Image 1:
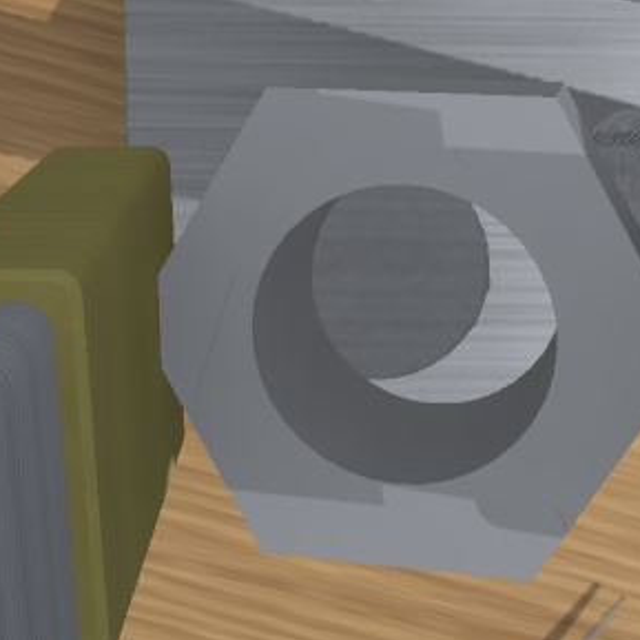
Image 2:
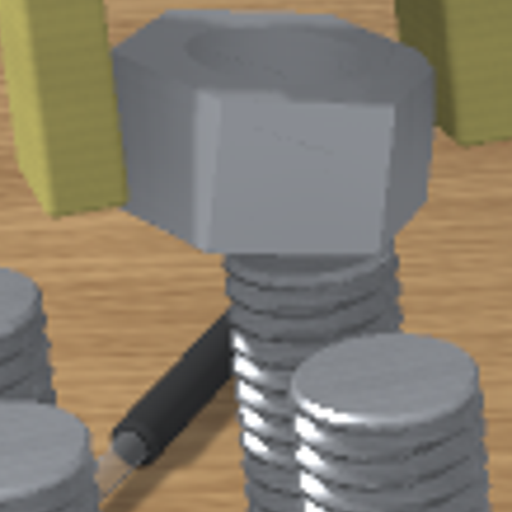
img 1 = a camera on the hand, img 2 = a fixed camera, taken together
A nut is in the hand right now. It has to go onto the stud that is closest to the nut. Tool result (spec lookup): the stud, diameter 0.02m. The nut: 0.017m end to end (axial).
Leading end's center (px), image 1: (435, 281)
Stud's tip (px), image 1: (376, 271)
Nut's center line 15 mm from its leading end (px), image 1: (405, 329)
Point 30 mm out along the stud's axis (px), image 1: (378, 369)
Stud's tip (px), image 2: (308, 240)
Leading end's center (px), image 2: (263, 201)
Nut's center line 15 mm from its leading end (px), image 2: (277, 72)
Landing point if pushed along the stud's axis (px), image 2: (268, 248)
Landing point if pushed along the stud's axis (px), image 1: (432, 267)
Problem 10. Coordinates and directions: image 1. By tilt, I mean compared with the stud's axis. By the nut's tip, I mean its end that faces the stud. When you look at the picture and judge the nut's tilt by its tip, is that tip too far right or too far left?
The tip is too far right.
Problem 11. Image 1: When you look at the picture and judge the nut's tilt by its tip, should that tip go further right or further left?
The tip should go further left.
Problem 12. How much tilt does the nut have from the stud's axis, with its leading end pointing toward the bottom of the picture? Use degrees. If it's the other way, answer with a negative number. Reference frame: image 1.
-1
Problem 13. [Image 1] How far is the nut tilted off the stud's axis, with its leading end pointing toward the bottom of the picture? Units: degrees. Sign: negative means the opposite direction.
-1
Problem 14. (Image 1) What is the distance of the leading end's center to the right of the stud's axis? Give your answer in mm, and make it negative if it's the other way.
+4.7
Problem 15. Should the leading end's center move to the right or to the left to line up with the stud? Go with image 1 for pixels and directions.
Left
